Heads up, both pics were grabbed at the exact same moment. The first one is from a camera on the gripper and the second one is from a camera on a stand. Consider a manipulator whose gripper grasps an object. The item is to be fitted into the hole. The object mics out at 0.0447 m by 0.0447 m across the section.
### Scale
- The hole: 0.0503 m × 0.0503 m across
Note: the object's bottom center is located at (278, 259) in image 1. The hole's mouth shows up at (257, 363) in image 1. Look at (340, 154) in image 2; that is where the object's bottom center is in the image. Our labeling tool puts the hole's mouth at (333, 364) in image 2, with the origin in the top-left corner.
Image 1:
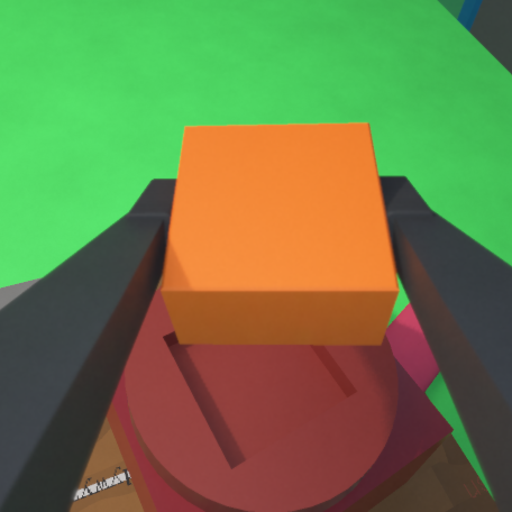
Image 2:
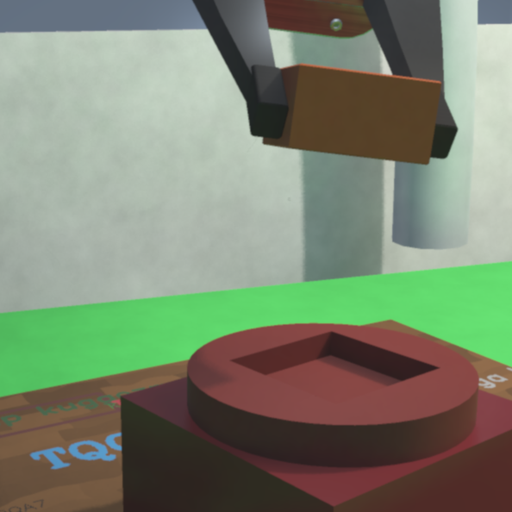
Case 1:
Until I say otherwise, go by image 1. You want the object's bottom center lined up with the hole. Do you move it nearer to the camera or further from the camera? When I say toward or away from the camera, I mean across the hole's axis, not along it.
Further
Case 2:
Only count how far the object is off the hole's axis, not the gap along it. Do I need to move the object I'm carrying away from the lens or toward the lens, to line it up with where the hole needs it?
I need to move it away from the lens.
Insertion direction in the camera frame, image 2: [0.01, 0.97, 0.26]
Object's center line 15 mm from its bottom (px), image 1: (277, 224)
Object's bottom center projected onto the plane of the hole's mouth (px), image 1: (251, 385)
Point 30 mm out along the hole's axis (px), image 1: (267, 317)
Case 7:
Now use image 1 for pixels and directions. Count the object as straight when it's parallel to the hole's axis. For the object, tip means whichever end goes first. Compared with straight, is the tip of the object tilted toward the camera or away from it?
The tip is tilted 7.4° away from the camera.
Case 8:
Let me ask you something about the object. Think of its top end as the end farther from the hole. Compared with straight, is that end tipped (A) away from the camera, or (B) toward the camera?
B
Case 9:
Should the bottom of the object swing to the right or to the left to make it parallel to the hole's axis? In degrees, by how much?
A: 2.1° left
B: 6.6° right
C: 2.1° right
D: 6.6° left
D
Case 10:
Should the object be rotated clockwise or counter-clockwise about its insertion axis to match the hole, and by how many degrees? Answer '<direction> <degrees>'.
counter-clockwise 32.4
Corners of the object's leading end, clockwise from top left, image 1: (199, 192), (356, 190), (377, 343), (182, 342)
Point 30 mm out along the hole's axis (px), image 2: (336, 278)
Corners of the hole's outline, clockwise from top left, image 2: (229, 360), (331, 331), (440, 367), (336, 404)
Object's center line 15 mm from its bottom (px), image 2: (347, 108)
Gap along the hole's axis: 70 mm
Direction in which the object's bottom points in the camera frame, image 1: [0.05, 0.65, 0.75]
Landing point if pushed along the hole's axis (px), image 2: (333, 355)
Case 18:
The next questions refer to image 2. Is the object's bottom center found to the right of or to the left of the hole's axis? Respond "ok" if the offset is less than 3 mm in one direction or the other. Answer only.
ok
